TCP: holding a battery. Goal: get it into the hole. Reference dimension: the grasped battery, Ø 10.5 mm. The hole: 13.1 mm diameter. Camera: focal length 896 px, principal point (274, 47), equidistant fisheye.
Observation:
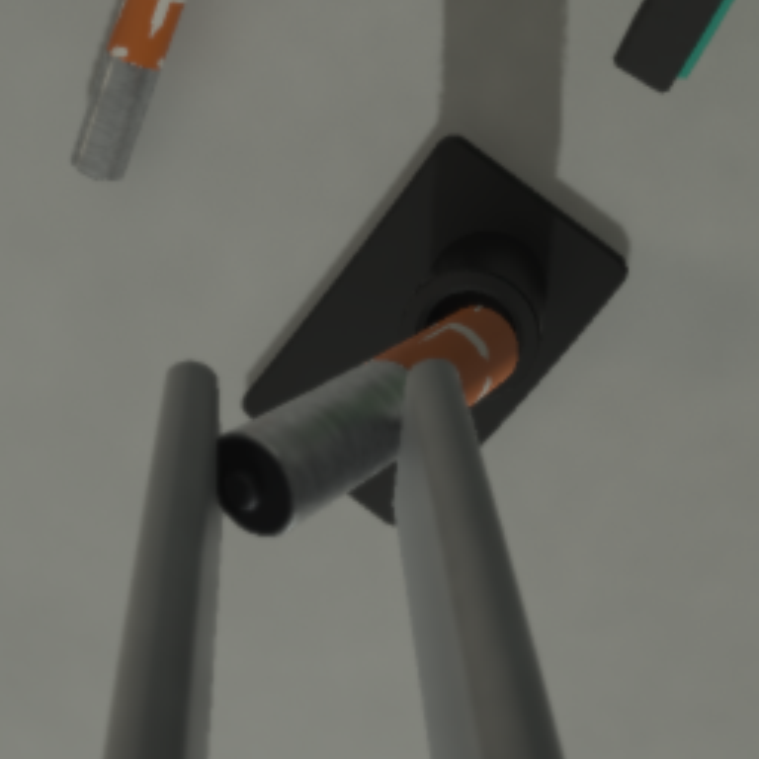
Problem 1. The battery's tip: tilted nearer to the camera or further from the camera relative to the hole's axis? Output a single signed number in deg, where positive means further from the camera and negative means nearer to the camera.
-6

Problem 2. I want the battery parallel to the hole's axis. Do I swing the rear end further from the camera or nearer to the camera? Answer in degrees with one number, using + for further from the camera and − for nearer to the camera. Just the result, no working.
-6

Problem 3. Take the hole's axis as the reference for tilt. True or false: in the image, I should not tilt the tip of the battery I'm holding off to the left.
False

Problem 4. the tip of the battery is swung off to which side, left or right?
right

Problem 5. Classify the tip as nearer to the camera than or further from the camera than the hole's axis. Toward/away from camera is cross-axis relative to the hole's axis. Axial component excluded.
Nearer

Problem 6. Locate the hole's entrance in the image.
(468, 337)

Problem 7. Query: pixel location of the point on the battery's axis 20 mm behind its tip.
(396, 400)

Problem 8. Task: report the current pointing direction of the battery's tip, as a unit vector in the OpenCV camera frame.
[0.63, -0.02, 0.77]

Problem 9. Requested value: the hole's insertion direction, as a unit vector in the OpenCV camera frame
[0.33, -0.01, 0.94]

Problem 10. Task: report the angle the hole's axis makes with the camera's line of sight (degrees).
20°

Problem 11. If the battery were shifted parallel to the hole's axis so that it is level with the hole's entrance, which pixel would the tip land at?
(490, 317)

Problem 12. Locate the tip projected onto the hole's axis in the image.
(456, 367)

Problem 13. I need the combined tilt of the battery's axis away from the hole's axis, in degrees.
20°

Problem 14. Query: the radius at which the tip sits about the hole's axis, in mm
4 mm
